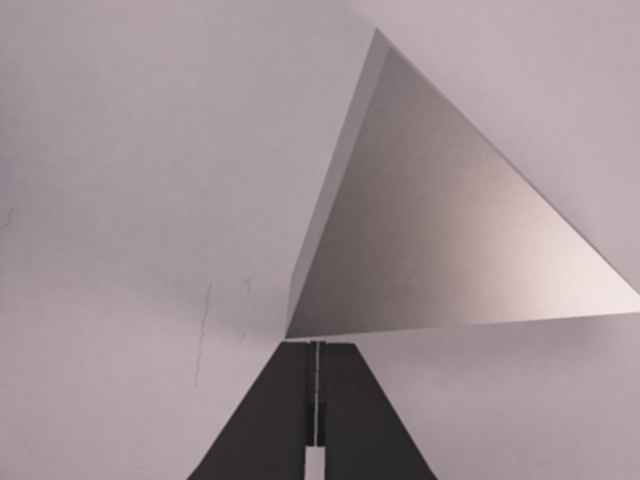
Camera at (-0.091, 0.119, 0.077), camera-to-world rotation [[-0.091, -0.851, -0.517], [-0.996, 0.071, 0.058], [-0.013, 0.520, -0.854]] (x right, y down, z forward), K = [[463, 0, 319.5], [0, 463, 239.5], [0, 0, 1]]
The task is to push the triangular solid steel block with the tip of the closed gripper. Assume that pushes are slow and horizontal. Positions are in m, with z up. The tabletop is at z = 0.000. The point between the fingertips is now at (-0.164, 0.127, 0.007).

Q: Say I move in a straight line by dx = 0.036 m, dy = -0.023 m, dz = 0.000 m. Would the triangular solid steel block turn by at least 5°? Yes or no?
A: Yes

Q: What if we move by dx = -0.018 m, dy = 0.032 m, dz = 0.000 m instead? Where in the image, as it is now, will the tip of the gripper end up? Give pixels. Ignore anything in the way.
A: (188, 426)

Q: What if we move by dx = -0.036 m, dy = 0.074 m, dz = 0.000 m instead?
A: (48, 477)

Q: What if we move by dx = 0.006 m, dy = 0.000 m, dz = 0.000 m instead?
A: (314, 342)
